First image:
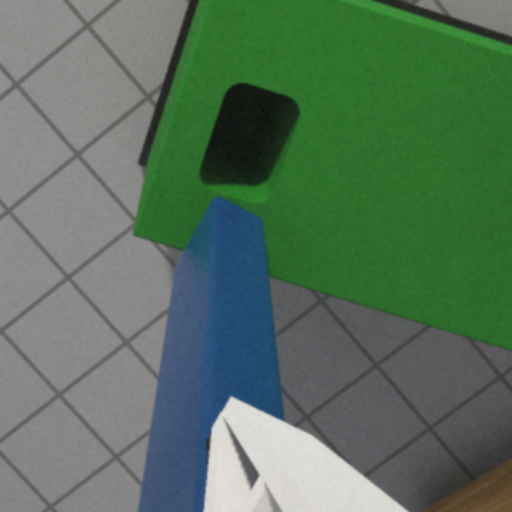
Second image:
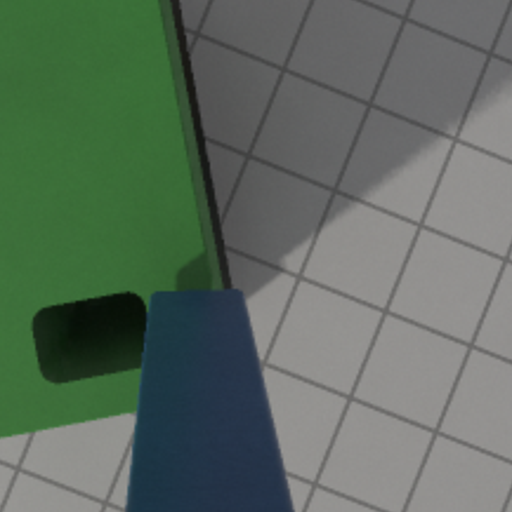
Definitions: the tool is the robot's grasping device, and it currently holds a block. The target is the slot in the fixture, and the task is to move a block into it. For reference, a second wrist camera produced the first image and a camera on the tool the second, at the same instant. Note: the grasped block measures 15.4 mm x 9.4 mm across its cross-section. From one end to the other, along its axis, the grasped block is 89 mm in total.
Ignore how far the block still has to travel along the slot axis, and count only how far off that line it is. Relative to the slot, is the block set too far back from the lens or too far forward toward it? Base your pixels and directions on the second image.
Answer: Too far forward toward the lens, 7.2 mm.
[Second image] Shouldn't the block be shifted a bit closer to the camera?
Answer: No
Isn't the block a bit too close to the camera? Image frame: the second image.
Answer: Yes
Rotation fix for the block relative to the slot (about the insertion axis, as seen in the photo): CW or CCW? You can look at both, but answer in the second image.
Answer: CCW
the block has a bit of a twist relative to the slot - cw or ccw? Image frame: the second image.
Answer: cw
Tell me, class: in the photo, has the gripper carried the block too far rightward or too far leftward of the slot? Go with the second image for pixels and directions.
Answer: It has carried it too far rightward.
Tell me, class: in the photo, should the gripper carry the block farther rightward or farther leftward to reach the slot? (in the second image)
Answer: It should carry it farther leftward.
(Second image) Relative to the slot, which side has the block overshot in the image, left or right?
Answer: Right
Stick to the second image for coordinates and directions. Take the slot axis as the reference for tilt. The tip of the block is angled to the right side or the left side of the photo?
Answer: It is angled to the left side.
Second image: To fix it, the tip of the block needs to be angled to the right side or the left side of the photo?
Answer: It needs to be angled to the right side.
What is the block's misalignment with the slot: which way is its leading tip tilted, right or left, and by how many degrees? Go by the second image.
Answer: Left, 2.0 degrees
